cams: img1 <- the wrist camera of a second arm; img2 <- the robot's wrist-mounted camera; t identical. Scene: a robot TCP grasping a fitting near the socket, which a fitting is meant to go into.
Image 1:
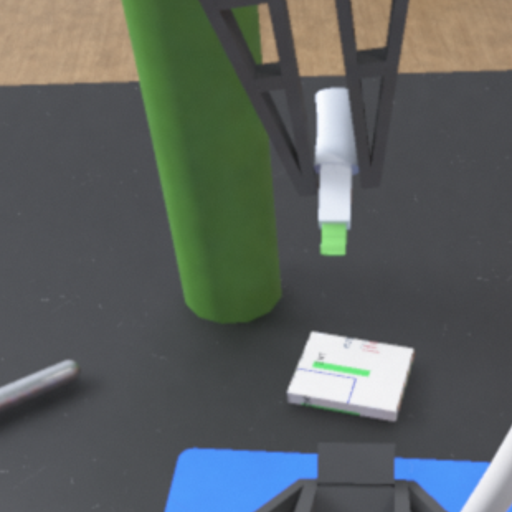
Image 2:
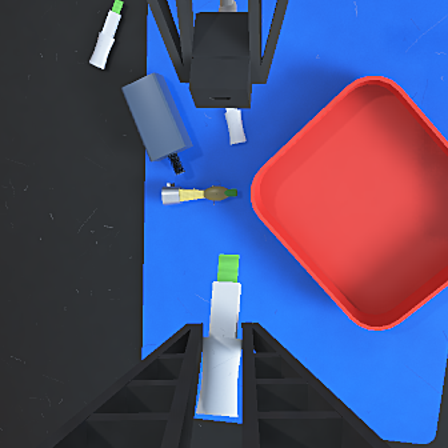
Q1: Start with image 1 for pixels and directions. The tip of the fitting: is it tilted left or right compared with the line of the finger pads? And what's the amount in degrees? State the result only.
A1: left, 5°
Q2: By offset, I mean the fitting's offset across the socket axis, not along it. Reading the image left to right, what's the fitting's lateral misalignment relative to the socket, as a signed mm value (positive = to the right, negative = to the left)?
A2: -6.8 mm
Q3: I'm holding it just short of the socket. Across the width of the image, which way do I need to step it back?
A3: To the right.
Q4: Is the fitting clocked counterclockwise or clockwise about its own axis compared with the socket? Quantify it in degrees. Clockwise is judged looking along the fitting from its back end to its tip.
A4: Can't tell exactly from this view: somewhere between 28° clockwise and 5° counterclockwise. I'd look again from closer, or from another side.
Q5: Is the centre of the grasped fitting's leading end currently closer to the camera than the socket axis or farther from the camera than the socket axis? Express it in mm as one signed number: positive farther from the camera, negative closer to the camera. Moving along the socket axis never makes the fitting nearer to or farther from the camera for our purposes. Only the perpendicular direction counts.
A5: -2.8
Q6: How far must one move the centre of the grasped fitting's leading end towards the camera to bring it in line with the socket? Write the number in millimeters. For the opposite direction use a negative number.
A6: -2.8
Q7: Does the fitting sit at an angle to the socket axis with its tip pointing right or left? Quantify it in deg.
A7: 0°
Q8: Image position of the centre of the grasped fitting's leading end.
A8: [333, 255]
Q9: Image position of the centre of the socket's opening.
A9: [357, 451]
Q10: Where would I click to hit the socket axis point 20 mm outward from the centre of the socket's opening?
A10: [359, 368]
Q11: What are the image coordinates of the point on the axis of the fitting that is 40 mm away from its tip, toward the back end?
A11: [338, 110]
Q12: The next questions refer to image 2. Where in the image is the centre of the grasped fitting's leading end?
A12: [229, 254]
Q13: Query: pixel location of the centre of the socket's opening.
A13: [220, 98]
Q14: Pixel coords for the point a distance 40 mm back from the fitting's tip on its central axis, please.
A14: [217, 400]
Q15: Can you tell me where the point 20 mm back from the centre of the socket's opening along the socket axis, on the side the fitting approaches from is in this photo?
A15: [214, 164]
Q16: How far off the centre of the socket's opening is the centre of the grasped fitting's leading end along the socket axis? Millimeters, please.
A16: 47.2 mm
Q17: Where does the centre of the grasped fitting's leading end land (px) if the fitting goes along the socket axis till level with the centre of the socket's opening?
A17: [242, 94]
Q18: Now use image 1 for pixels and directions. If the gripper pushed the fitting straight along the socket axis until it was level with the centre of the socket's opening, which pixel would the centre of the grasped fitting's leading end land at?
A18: [326, 446]
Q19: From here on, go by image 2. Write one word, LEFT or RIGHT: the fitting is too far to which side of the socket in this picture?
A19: RIGHT
